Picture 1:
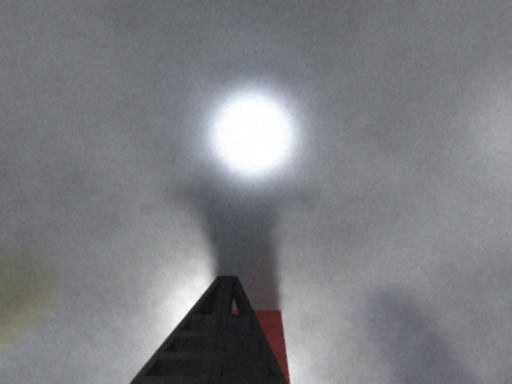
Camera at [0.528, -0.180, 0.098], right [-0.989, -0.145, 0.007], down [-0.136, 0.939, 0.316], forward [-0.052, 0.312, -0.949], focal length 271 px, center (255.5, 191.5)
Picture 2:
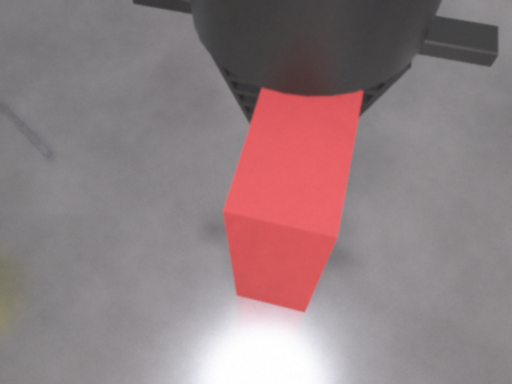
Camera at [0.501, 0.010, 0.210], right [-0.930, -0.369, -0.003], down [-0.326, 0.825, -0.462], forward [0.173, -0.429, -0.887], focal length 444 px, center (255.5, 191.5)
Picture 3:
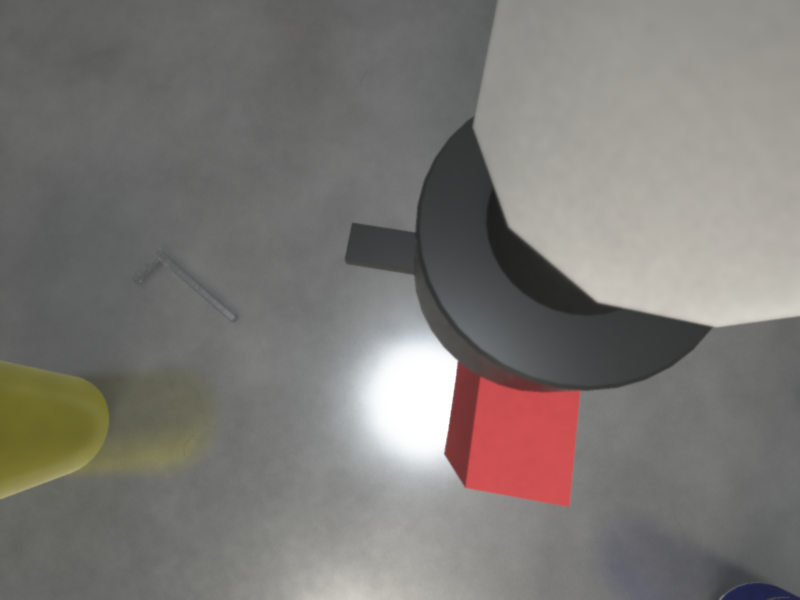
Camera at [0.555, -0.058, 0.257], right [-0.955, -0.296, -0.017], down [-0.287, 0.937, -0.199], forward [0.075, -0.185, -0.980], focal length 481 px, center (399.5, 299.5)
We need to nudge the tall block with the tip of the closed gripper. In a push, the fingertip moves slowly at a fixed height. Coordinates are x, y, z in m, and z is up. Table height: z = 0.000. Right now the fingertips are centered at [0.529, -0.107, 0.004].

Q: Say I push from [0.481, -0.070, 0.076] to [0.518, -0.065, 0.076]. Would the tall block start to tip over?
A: Yes
